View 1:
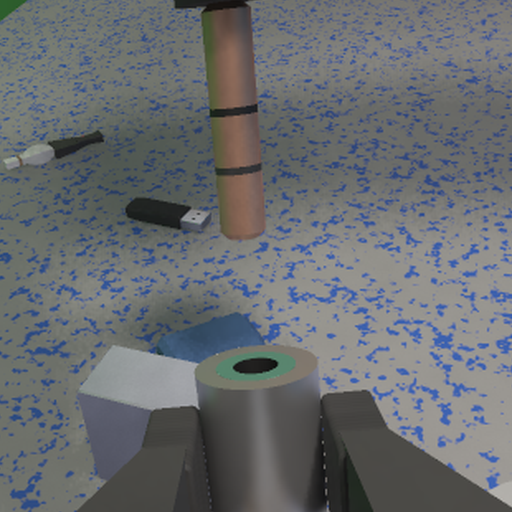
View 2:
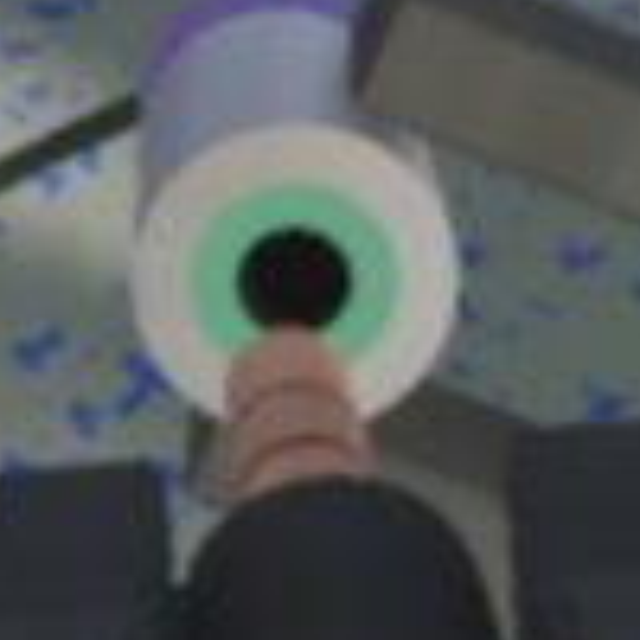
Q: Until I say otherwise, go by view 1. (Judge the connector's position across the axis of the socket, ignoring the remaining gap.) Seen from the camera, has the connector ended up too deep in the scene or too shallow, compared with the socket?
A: Too deep
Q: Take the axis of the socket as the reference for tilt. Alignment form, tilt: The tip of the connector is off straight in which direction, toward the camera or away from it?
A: The tip is off straight by 2° away from the camera.
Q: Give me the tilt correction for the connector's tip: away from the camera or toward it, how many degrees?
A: Toward the camera, 2°
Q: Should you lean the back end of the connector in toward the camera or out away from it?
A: away
